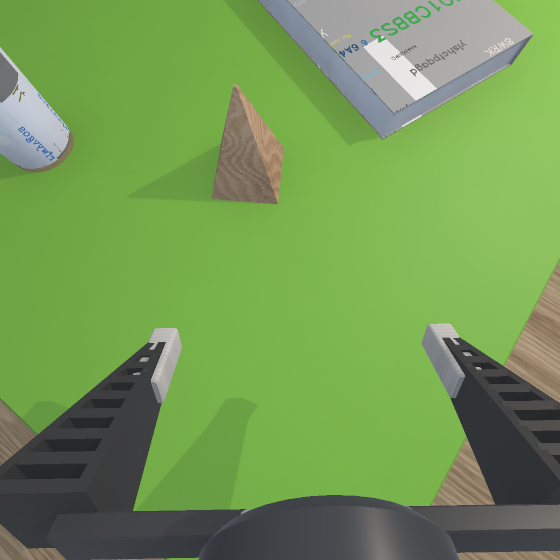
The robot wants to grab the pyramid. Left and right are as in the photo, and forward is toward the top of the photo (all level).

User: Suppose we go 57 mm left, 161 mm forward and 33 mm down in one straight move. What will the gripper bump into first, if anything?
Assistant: Nothing
